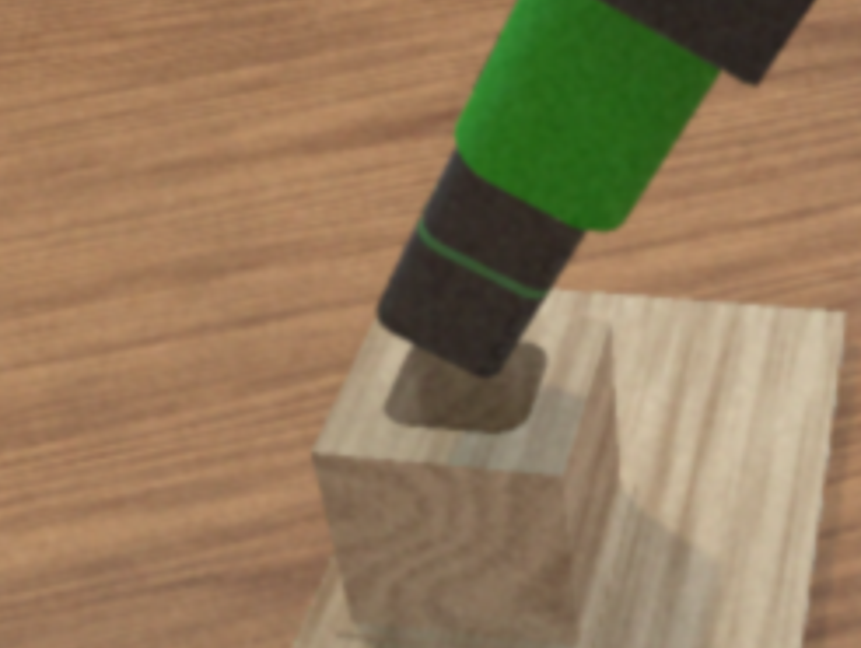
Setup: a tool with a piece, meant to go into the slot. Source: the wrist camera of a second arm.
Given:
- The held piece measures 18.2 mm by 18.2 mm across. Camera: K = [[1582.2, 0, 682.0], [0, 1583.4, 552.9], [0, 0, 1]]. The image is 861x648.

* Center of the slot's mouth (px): [467, 382]
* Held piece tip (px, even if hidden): [450, 312]
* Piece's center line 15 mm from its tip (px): [492, 237]
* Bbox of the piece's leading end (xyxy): [372, 243, 522, 384]
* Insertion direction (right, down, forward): [0.02, 0.71, 0.70]
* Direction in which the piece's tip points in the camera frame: [-0.46, 0.53, 0.72]
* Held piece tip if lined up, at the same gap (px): [455, 299]
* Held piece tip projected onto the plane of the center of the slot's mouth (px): [462, 395]

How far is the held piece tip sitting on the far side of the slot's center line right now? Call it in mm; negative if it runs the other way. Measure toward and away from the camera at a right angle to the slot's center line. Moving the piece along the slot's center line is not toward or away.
-2.8

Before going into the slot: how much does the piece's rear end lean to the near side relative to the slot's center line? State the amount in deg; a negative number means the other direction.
14

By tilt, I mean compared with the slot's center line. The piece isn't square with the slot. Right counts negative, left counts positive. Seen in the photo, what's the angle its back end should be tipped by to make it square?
26°

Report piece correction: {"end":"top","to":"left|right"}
{"end":"top","to":"left"}
